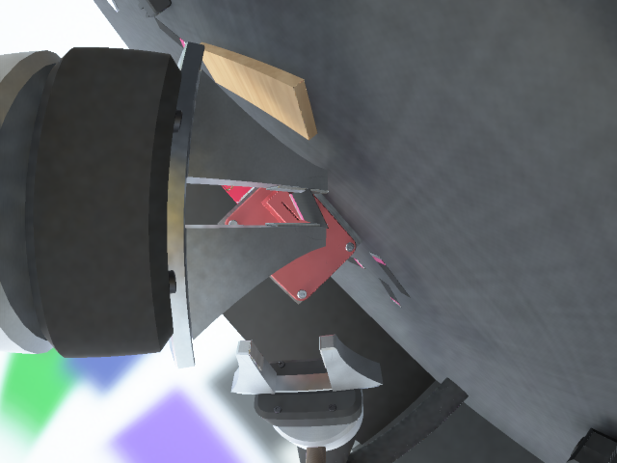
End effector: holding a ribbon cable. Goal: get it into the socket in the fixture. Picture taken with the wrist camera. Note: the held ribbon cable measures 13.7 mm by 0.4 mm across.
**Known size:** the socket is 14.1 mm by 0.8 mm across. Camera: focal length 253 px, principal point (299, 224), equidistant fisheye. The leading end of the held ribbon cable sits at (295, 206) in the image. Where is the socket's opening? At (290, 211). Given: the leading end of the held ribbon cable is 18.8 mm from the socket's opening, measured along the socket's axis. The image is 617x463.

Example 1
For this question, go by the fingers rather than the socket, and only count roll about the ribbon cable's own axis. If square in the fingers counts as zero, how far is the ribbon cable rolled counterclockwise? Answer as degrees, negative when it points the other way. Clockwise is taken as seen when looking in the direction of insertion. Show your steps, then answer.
Across its leading end, its midline runs from (289, 194) to (301, 218)
Square in the fingers, that would run from (295, 193) to (294, 220)
So it's rolled about 28° counterclockwise
Answer: 28
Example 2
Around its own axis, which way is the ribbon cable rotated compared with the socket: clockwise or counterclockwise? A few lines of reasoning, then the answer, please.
Across its leading end, its midline runs from (289, 194) to (301, 218)
Matched to the socket, that would run from (286, 196) to (304, 216)
So it's rolled about 17° clockwise
Answer: clockwise
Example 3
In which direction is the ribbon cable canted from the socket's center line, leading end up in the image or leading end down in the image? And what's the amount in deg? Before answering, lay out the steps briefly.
Leading end at (295, 206)
50 mm back along its center line: (318, 208)
If it were straight, that would be at (323, 204)
The difference has a component of 3.9 px down in the image
At about 3.29 px/mm, that's 3.9 / 3.29 = 1.2 mm
Its rear end leans asin(1.2 / 50) = 1° that way, so its leading end points up in the image
Answer: up, 1°
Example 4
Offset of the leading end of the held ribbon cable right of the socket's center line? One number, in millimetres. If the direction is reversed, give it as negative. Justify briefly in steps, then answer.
Leading end at (295, 206), socket at (290, 211)
Gap along the axis ≈ 18.8 mm
Pushed straight in, it lands at (289, 207)
Its miss has a component of 1.0 px left
Scale that way ≈ 1.73 px/mm
Offset = 1.0 / 1.73 = 0.6 mm
Answer: -0.6
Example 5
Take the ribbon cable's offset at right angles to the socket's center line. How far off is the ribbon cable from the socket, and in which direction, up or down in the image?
2.3 mm up
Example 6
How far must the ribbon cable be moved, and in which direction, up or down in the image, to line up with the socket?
2.3 mm down
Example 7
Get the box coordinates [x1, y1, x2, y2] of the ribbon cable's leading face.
[289, 194, 301, 219]
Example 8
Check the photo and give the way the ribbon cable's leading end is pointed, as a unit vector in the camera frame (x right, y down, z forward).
[-0.16, -0.08, 0.98]
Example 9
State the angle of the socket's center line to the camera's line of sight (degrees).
9°
